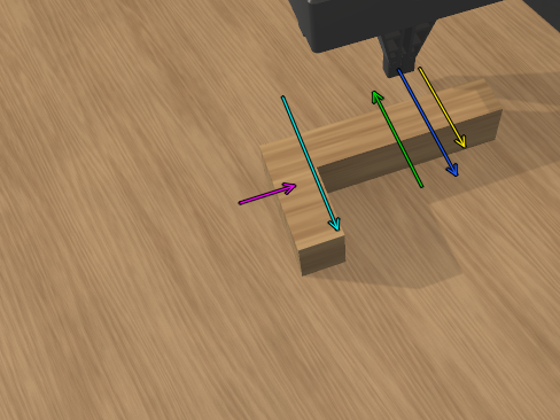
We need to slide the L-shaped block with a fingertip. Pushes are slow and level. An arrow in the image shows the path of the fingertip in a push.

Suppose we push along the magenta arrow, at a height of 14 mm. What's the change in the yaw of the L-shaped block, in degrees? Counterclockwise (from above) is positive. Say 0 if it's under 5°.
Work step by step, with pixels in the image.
The push goes from [240, 203] to [293, 186].
In the image, it goes mostly right.
The center of mass is at [365, 160].
The push's line passes through the center of mass.
Pushing right, through the center of mass, slides it with almost no turn.
Answer: 0
